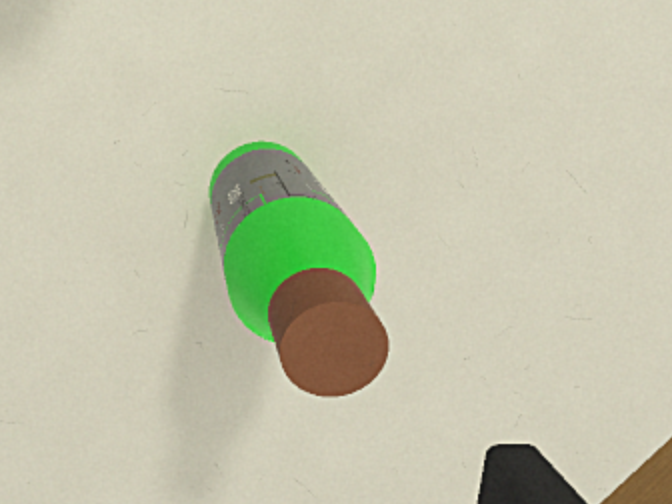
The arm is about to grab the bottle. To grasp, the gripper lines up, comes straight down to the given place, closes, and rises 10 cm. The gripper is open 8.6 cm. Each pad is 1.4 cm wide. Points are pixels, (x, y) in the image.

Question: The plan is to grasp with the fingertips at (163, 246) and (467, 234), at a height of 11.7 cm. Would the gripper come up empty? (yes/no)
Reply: yes
